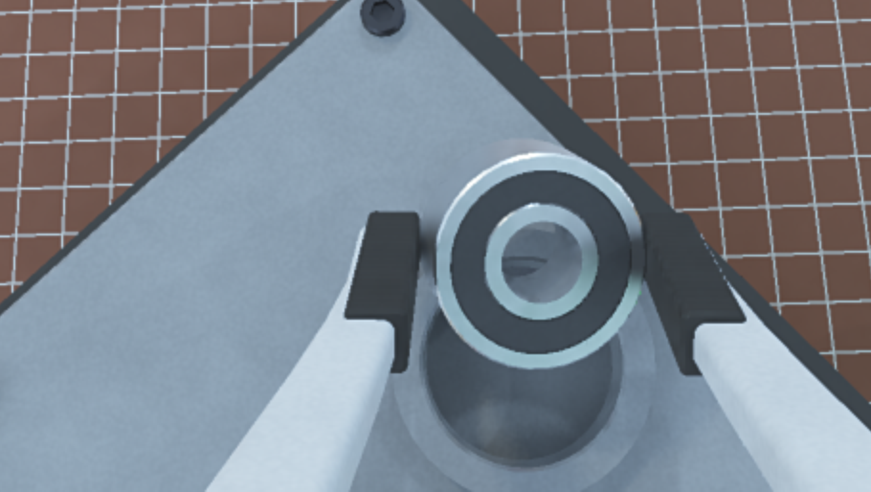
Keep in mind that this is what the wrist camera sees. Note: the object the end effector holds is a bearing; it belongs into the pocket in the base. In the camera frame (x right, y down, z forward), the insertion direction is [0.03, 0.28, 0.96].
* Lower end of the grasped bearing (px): (518, 238)
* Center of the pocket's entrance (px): (522, 361)
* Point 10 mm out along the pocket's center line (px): (526, 361)
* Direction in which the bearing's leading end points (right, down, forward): [-0.15, -0.05, 0.99]
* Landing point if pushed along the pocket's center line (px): (516, 244)
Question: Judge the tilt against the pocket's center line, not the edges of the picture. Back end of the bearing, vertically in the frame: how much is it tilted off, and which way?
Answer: 19°, down
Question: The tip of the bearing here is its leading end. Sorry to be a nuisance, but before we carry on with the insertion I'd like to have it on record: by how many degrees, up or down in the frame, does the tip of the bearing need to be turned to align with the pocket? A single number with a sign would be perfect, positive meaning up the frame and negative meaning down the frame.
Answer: -19°
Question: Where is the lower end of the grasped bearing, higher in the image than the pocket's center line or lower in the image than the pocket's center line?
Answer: Higher
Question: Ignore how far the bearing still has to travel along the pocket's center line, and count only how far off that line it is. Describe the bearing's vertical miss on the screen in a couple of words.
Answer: Too far up
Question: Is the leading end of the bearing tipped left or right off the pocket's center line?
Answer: Left
